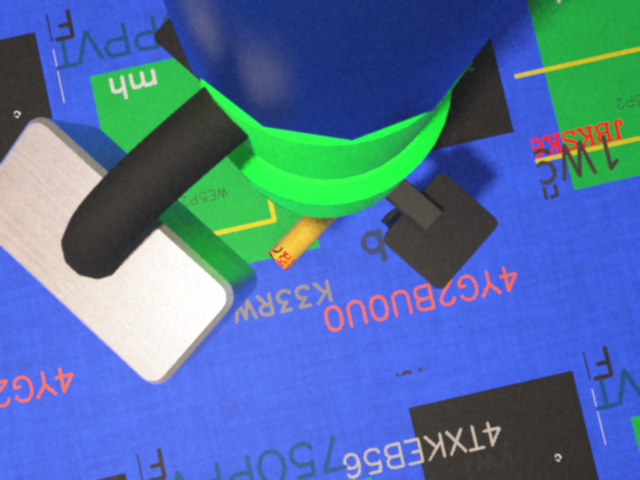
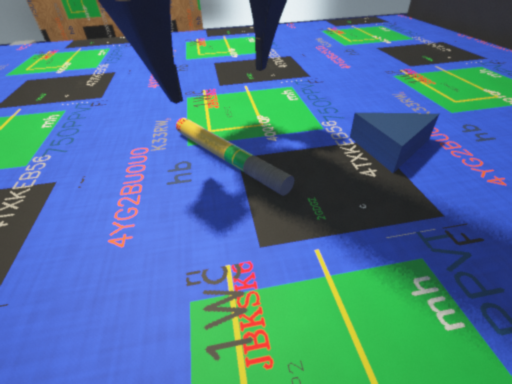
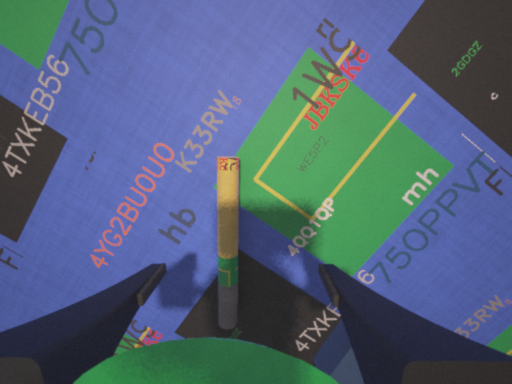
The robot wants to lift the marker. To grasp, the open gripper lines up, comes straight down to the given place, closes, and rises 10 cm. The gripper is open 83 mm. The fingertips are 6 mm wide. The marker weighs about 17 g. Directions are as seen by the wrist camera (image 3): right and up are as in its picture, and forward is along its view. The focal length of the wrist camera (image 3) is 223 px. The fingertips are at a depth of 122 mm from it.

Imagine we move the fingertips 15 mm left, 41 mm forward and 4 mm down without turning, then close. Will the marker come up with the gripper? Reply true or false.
false

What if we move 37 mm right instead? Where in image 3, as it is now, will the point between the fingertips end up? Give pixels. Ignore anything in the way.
[308, 267]

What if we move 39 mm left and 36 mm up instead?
[170, 202]

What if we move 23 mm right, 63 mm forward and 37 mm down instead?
[274, 286]

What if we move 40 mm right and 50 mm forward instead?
[297, 245]
